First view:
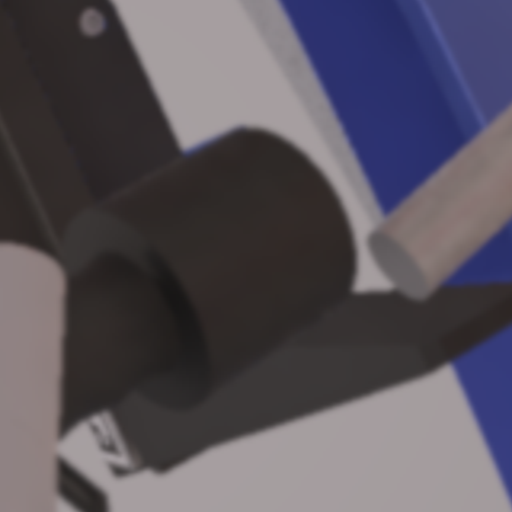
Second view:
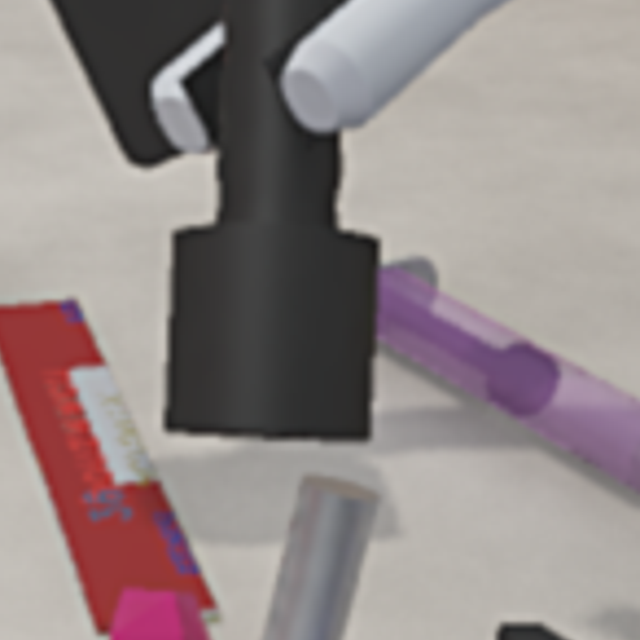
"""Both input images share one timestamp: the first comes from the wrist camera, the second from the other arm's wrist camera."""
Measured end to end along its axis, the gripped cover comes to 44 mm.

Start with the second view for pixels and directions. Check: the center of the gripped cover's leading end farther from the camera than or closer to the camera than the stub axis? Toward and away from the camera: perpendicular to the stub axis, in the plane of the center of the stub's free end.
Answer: Closer

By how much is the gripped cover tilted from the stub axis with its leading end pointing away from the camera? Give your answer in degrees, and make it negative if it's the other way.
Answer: -11.9

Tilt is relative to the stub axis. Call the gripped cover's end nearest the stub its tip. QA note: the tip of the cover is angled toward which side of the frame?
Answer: Right

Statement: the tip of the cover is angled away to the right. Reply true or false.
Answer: true
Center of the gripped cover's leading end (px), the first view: (282, 220)
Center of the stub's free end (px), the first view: (397, 265)
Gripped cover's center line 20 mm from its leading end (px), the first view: (106, 329)
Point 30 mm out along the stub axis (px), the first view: (130, 498)
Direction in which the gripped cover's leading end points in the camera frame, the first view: [0.79, -0.44, 0.43]
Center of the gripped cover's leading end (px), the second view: (266, 437)
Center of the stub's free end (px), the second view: (341, 487)
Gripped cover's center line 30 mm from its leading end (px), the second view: (283, 86)
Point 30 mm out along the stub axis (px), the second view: (425, 153)
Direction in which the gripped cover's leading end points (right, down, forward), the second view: [-0.05, 1.00, 0.02]
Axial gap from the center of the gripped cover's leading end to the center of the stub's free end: 4.0 mm
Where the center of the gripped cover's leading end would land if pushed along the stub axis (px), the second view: (255, 482)
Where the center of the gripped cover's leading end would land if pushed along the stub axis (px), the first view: (314, 193)

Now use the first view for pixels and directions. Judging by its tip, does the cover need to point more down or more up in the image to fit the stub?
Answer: up

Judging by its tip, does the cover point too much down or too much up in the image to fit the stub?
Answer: down

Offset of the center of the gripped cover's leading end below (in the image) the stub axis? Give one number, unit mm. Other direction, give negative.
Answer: -9.4

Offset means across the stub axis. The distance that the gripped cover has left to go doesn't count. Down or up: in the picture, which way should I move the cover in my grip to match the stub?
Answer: down
